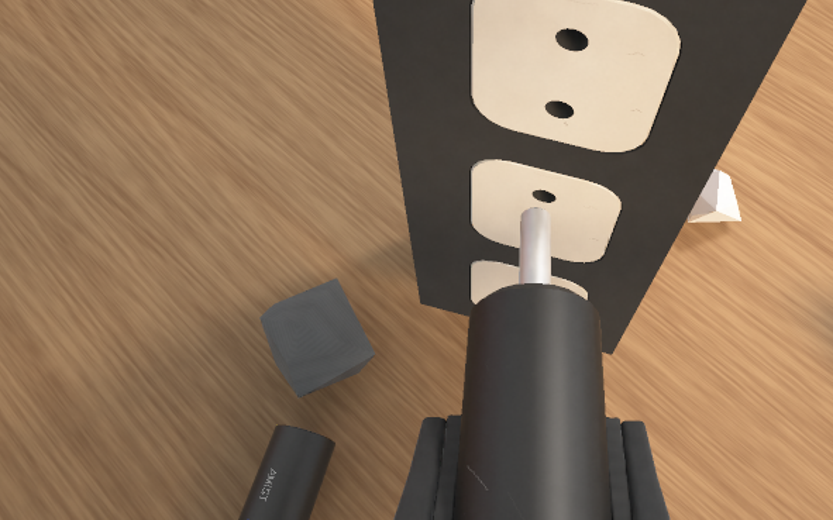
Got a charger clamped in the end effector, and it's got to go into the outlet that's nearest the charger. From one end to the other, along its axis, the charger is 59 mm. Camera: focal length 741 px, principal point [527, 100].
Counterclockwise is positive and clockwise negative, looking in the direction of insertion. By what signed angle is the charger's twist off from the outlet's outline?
+5°
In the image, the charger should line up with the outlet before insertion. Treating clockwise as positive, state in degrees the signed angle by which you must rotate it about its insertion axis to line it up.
+5°
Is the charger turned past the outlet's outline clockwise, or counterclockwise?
counterclockwise
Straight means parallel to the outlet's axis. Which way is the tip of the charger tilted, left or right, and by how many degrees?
Left, 12 degrees
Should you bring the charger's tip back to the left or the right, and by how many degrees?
The right, 12°
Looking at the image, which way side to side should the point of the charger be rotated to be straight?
Right
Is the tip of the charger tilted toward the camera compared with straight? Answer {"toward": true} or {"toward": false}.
{"toward": false}
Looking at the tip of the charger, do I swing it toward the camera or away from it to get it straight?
Toward
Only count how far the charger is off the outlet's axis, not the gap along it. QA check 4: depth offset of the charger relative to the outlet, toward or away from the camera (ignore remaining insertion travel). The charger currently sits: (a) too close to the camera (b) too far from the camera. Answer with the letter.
b
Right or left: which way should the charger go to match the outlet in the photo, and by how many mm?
Left, 2.4 mm
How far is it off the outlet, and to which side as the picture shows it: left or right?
2.4 mm to the right
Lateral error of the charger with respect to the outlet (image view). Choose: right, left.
Right
